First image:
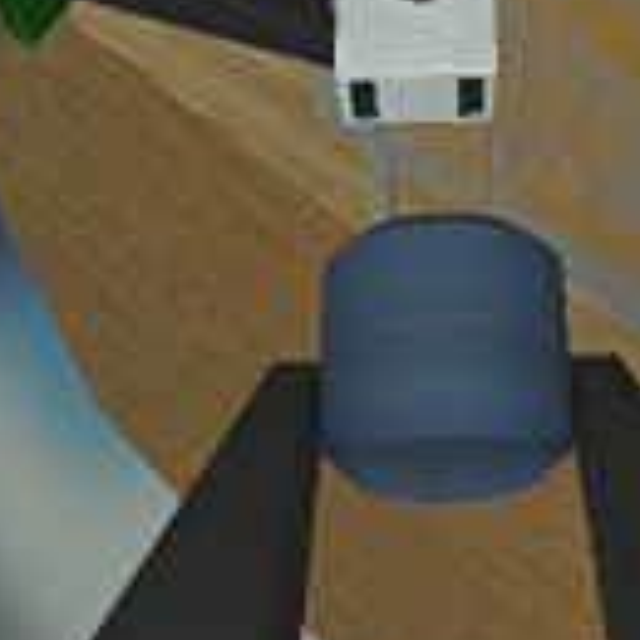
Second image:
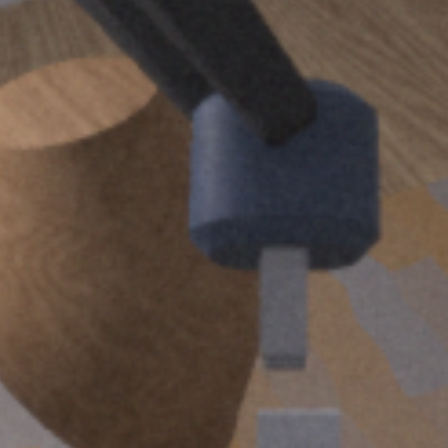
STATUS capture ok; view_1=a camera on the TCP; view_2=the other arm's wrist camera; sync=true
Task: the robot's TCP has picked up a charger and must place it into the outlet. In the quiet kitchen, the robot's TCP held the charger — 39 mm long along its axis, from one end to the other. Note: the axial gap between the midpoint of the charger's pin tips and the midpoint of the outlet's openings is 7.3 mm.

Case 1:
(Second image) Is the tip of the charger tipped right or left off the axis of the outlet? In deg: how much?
0°
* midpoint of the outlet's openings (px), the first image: (417, 99)
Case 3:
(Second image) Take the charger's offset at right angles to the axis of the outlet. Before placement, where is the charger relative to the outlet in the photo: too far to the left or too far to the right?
It's too far to the left.
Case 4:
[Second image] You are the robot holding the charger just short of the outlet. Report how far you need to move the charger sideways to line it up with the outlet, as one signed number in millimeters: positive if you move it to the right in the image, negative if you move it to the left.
+1.9 mm
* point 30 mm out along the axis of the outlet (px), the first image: (421, 330)
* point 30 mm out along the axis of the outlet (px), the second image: (298, 205)
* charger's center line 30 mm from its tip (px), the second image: (285, 162)
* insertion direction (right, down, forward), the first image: [-0.03, -0.80, 0.60]
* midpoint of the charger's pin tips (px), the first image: (438, 141)
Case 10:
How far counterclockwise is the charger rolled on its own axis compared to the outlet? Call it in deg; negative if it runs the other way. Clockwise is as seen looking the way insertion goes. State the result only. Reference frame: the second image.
0
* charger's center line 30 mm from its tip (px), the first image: (445, 385)
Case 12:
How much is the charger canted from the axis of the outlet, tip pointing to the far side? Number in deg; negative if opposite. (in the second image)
0
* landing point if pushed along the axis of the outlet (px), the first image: (437, 89)
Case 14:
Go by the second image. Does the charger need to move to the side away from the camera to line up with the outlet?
No
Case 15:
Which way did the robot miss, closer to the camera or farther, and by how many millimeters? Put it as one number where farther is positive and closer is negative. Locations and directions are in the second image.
+2.4 mm
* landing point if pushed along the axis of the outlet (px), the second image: (284, 415)
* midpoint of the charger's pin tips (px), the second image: (284, 364)
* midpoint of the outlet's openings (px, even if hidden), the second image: (298, 414)
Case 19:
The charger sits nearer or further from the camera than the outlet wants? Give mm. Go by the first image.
Nearer, 2.0 mm.
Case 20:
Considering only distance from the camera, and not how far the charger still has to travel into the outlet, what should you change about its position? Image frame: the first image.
Move it farther from the camera
